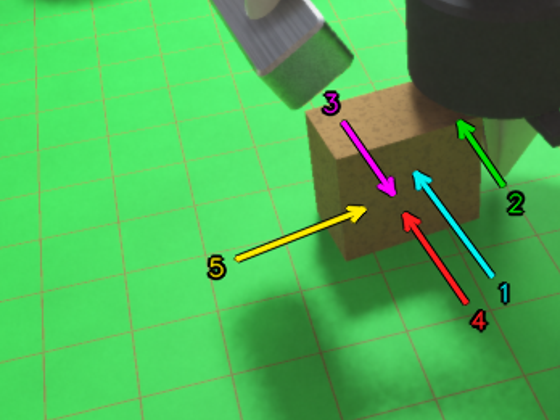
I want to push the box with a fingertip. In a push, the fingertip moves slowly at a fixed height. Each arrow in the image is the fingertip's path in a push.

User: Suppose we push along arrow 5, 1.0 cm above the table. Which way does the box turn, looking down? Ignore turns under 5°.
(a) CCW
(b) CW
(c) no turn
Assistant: c
